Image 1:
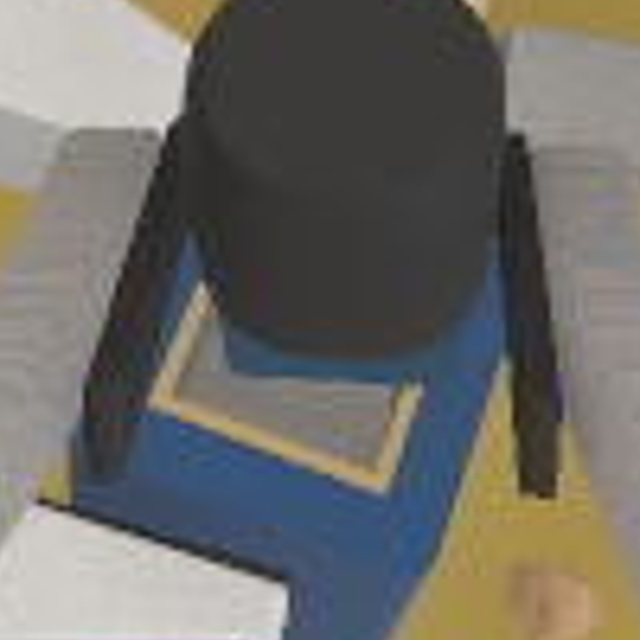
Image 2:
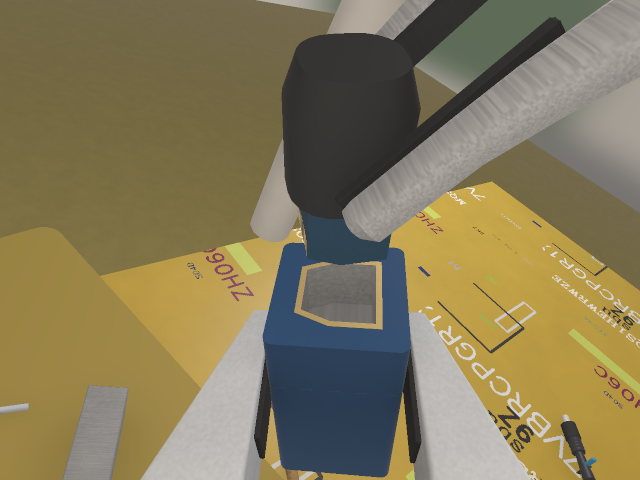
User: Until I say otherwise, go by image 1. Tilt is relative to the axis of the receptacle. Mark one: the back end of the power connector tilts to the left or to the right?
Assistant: left
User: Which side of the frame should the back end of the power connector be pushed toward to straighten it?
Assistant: Right
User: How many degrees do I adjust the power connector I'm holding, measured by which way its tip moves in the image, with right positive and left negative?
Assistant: -6.6°
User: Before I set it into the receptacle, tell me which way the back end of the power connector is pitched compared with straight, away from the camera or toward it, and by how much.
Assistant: Toward the camera by 2.2°
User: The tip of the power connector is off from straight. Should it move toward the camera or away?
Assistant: toward
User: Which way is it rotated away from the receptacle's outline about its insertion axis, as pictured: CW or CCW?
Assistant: CCW
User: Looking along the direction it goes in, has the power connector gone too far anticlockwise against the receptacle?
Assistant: Yes
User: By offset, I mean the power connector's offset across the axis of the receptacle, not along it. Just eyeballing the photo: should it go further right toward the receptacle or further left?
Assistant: It should go further left.
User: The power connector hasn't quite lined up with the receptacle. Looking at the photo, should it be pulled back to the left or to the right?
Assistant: It should be pulled back to the left.
